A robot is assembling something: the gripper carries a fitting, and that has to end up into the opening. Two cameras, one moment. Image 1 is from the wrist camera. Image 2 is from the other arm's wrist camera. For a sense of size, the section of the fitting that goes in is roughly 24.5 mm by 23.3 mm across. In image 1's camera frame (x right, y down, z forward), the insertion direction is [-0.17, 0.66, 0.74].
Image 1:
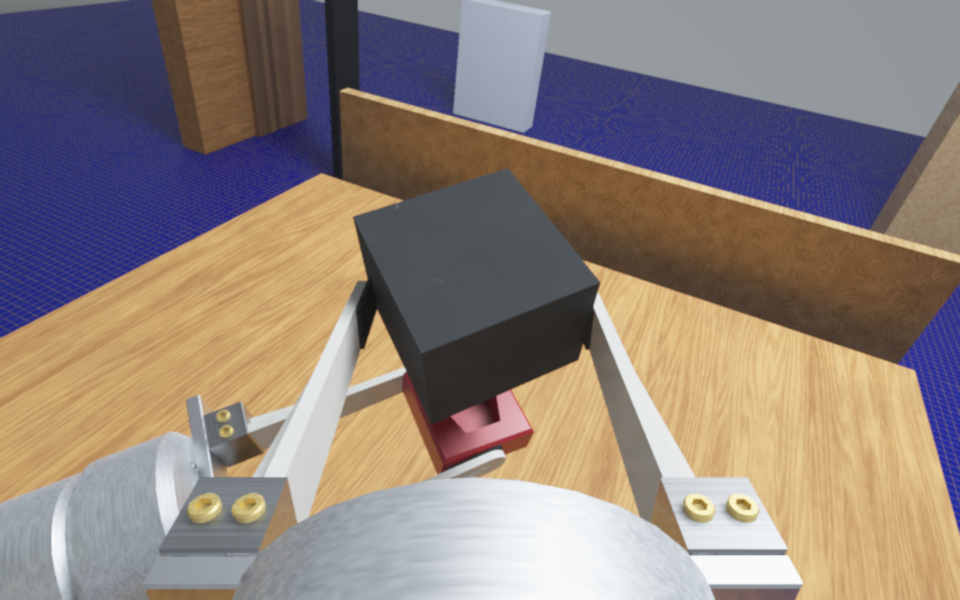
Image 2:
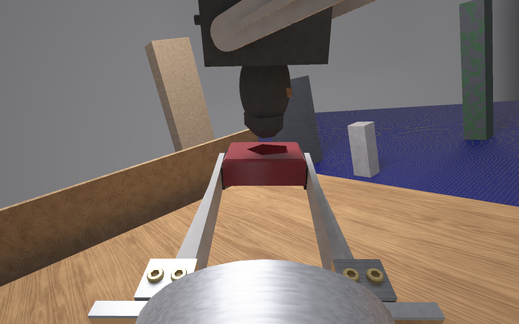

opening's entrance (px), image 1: x=472, y=404
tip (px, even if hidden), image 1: x=471, y=389
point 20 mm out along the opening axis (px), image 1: x=480, y=380
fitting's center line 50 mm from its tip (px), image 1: x=471, y=322
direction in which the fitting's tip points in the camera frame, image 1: [-0.01, 0.62, 0.79]
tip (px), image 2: x=265, y=134
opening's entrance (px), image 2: x=269, y=149
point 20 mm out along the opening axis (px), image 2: x=269, y=118
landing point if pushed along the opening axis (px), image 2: x=265, y=149
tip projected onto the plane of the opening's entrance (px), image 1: x=468, y=401
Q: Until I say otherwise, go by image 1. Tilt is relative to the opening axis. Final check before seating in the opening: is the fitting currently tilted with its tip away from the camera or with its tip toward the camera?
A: It is tilted with its tip 6° away from the camera.
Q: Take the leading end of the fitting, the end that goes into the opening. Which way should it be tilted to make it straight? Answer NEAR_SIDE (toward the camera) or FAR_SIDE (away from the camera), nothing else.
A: NEAR_SIDE
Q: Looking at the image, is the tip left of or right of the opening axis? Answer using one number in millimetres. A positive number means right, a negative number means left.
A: -2.4
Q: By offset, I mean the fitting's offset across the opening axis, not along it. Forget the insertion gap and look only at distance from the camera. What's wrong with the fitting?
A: Too far from the camera.
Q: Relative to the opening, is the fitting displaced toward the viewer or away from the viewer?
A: Away from the viewer
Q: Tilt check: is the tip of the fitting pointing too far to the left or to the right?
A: right
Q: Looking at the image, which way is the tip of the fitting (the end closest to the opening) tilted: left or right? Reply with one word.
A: right
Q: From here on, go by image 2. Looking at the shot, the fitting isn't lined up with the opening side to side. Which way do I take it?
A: Right
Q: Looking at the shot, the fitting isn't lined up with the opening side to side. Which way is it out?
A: Left
